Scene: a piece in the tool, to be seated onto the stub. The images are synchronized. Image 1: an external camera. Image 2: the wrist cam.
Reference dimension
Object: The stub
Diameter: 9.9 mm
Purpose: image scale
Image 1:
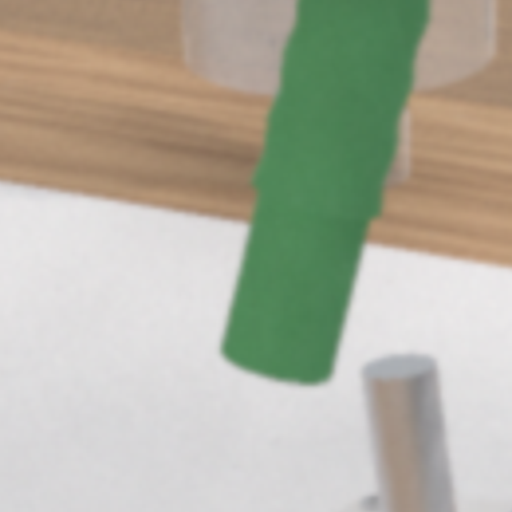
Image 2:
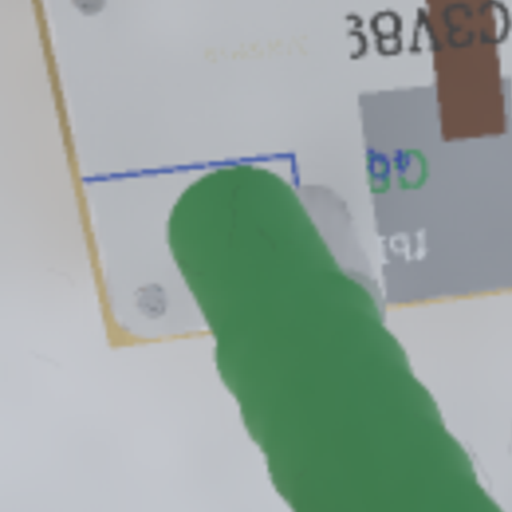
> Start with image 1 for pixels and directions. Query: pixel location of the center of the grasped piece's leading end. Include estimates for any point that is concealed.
[275, 365]
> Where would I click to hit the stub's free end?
[398, 366]
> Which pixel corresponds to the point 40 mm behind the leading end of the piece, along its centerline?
[349, 64]
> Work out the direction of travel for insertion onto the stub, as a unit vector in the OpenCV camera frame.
[0.14, 0.98, 0.17]
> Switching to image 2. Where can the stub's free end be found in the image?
[343, 311]
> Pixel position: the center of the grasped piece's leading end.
[235, 226]
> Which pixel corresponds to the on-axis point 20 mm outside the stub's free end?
[362, 371]
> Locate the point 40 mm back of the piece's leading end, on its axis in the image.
[359, 450]
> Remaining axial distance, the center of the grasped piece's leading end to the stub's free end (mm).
3.3 mm
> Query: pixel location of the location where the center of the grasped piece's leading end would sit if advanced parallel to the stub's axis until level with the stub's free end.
[233, 217]
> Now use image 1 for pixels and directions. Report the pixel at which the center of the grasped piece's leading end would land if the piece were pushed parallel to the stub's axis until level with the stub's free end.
[278, 390]
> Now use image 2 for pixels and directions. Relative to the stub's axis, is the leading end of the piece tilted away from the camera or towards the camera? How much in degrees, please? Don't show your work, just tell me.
towards, 19°
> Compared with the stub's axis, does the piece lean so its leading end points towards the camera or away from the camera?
towards
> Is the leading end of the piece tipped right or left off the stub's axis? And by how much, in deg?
left, 9°
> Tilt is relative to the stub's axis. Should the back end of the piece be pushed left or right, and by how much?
Left, 9°
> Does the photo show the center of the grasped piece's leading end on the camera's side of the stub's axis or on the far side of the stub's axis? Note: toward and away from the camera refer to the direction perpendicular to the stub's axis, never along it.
camera's side
